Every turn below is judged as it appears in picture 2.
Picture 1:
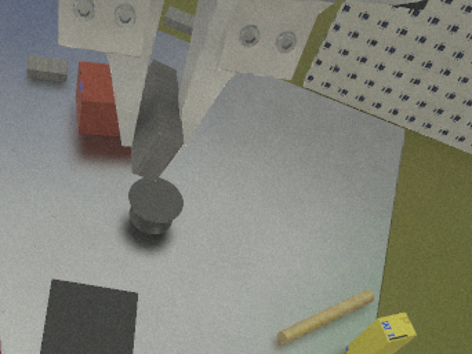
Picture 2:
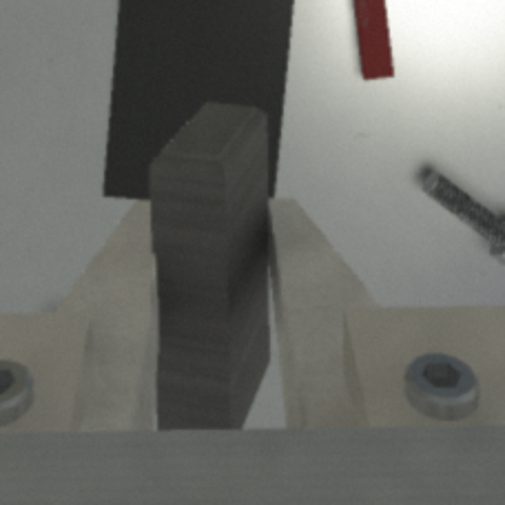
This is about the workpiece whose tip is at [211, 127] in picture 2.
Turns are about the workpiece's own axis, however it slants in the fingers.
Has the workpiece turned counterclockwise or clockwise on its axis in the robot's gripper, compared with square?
Clockwise

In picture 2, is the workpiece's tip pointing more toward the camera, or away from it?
Toward

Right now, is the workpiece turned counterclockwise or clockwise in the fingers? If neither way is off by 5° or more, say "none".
Clockwise
